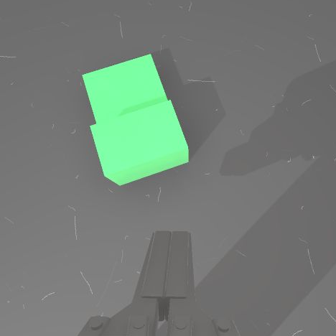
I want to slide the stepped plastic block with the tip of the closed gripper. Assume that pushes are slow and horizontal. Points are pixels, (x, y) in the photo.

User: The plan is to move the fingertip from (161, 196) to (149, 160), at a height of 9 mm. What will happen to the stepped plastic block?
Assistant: It slides along with almost no turn.

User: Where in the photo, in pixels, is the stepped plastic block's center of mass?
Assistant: (137, 125)

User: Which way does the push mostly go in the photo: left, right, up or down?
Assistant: up
